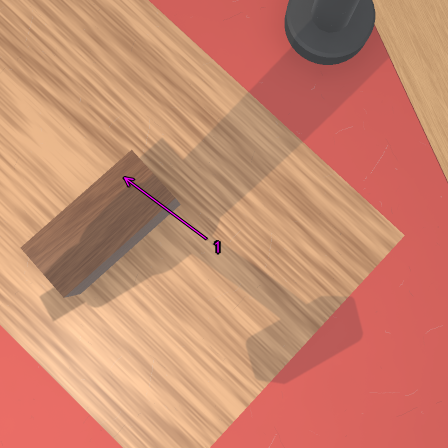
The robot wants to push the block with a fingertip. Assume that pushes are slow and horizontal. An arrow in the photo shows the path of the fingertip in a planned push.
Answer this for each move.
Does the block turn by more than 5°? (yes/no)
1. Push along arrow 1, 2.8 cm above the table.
yes
